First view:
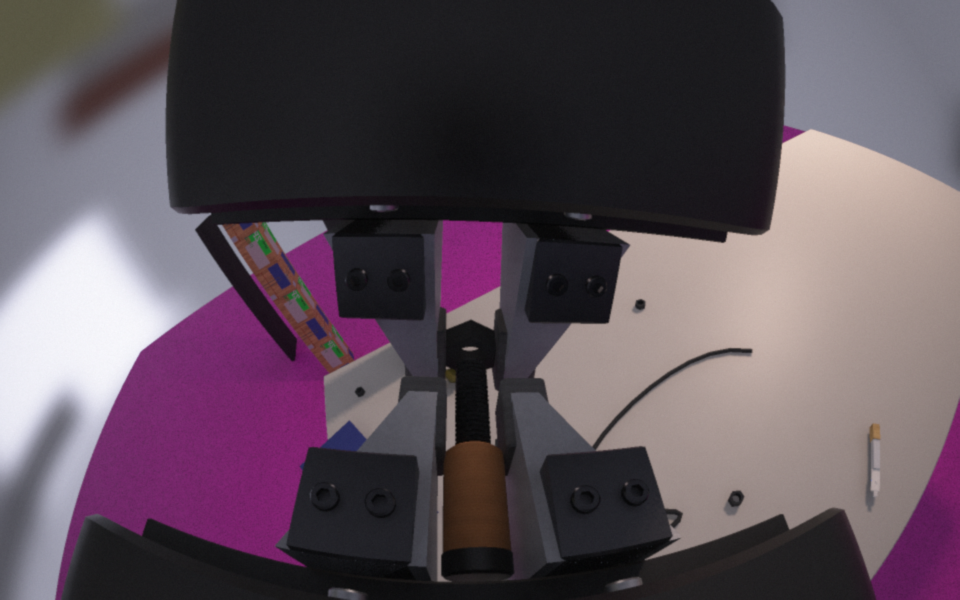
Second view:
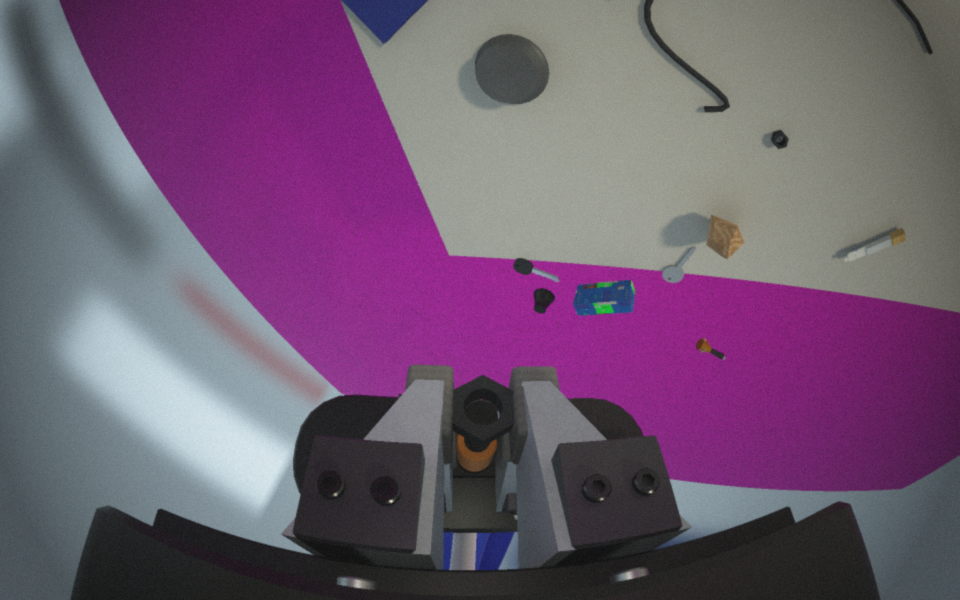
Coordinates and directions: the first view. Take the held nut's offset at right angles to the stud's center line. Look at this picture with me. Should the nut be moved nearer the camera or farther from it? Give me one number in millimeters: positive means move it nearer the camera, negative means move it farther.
-0.8 mm
